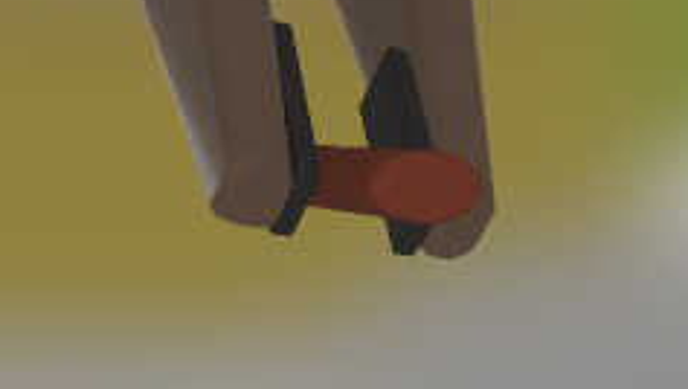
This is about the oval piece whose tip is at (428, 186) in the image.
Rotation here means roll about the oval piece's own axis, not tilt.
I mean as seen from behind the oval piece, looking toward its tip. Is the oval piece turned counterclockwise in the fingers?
No
